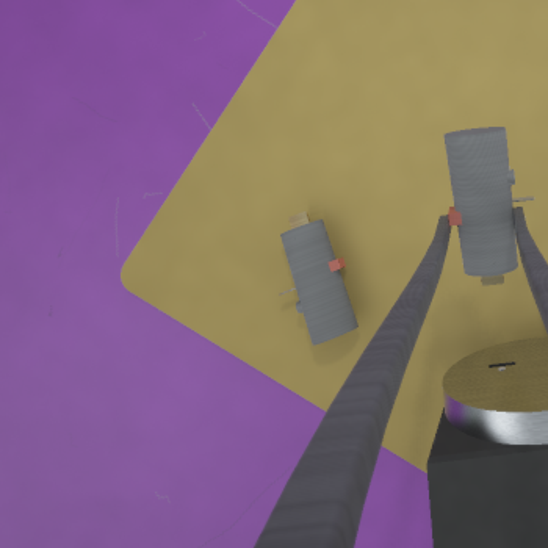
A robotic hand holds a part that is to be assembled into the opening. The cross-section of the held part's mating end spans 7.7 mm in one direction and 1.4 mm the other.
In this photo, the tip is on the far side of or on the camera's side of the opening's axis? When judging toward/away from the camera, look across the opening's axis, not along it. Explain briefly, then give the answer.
Tip at [493, 283], opening at [501, 364]
Gap along the axis ≈ 26.8 mm
Pushed straight in, it lands at [502, 369]
Its miss has a component of 4.3 px towards the camera
Scale that way ≈ 1.1 px/mm
Offset = 4.3 / 1.1 = 3.9 mm
Final answer: Camera's side
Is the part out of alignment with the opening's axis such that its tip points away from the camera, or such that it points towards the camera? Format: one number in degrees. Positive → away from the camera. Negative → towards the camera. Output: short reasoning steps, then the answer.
If it were straight, the part would be seen about 81° from end-on
It's seen about 60° from end-on
Its tail end leans 81 - 60 = 21° towards the camera, so its tip points away from the camera
Final answer: 21
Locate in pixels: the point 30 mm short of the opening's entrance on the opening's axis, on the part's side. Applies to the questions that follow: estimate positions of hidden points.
[492, 272]
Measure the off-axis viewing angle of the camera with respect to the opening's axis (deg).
71°
